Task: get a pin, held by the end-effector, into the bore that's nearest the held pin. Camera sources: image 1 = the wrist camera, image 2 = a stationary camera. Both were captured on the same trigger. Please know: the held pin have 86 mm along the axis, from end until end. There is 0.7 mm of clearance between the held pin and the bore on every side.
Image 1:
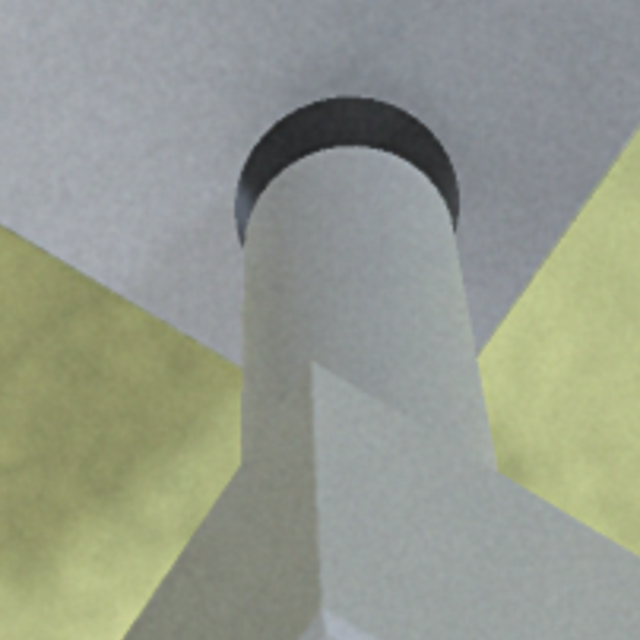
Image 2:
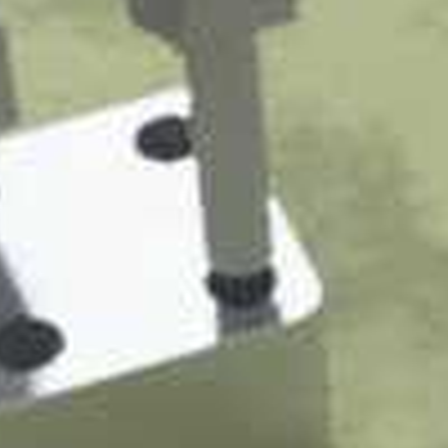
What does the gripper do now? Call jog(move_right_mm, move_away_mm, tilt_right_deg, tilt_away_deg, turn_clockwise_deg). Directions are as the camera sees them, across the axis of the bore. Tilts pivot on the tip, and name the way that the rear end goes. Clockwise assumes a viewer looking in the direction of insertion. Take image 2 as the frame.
jog(-0.1, 0.2, 0, 0, 0)

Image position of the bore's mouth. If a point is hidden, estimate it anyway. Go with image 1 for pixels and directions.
[346, 207]

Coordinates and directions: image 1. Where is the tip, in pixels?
[349, 249]

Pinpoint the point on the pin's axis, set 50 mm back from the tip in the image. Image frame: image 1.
[376, 582]

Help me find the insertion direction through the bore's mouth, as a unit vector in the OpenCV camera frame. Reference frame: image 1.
[0.04, -0.48, 0.87]

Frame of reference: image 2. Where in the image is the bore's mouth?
[241, 280]

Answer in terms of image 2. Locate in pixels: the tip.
[239, 250]

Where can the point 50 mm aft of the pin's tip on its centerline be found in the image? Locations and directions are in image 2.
[220, 46]

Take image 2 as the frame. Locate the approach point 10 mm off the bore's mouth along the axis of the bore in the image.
[237, 242]

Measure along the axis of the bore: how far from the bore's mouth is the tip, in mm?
8.0 mm

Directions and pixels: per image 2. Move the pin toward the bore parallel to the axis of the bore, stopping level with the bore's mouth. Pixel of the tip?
[241, 281]

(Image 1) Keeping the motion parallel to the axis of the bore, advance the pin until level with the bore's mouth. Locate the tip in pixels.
[346, 210]

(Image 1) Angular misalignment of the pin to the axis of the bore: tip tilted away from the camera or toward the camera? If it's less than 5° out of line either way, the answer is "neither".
neither
